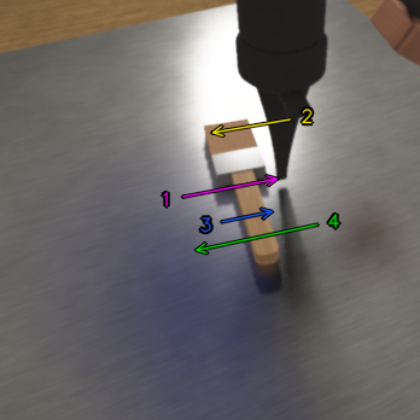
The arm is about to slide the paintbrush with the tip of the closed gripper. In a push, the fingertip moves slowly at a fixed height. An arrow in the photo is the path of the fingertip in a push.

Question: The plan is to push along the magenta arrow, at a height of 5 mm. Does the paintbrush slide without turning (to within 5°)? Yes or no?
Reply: No
